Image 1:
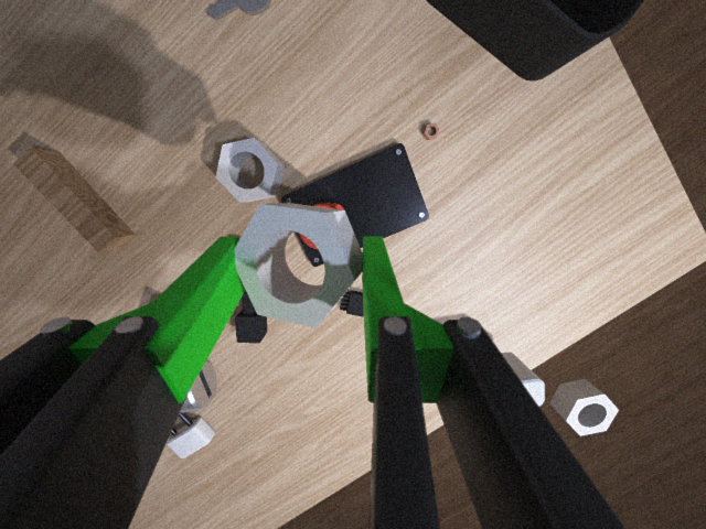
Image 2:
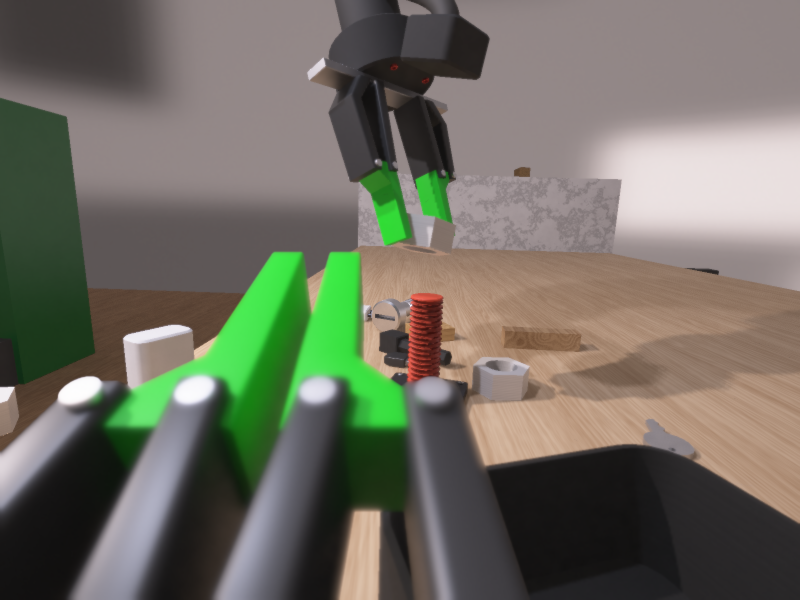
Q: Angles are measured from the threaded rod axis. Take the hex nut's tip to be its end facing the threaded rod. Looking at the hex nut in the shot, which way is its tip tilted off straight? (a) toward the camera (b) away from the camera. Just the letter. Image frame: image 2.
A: a

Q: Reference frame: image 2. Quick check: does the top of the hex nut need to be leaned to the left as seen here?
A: Yes.

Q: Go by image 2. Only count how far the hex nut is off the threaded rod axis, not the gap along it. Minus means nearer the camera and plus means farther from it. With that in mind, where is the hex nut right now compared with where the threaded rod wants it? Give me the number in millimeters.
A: +4.3 mm

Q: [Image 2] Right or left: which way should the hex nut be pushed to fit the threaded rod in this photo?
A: It should be pushed to the right.
